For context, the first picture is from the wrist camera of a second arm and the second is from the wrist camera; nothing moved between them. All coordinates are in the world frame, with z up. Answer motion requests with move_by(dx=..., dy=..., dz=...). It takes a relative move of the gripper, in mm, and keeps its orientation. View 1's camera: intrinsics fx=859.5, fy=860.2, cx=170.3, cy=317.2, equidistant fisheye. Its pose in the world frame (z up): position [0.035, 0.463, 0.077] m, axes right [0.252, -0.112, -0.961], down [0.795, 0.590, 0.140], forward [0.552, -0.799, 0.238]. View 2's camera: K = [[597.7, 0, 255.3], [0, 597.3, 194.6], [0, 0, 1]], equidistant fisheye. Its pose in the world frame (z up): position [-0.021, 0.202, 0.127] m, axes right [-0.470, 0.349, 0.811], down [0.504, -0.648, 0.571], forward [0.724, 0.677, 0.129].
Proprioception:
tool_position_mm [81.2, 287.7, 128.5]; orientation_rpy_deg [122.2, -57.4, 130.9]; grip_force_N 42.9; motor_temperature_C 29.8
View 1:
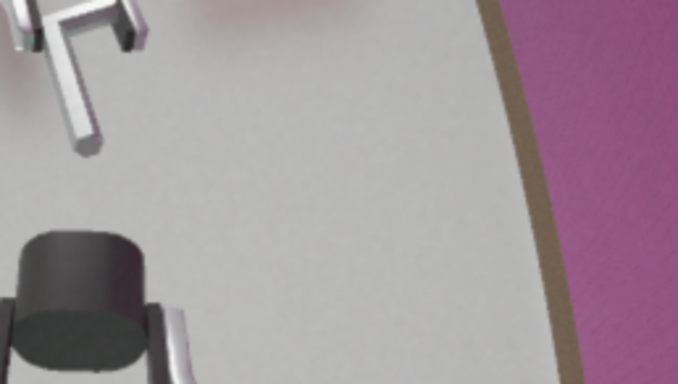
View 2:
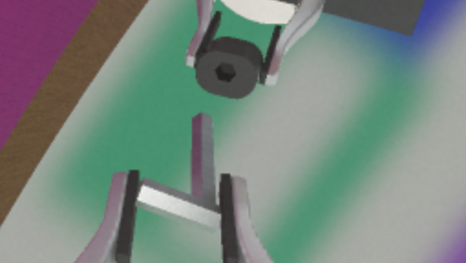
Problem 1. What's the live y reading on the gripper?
287.7 mm

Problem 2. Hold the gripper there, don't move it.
move_by(dx=0.0, dy=0.0, dz=0.0)
